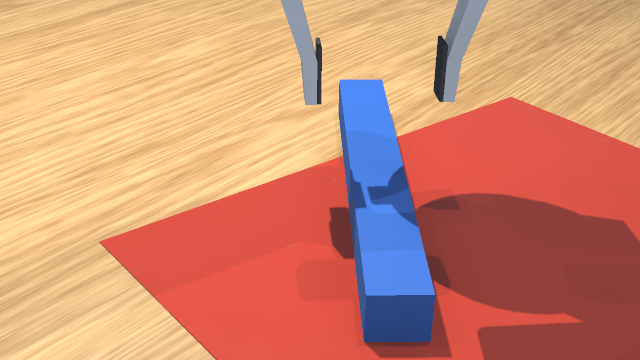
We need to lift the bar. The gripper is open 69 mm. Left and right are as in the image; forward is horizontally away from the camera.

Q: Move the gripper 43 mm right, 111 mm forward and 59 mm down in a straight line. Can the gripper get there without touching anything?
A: No.
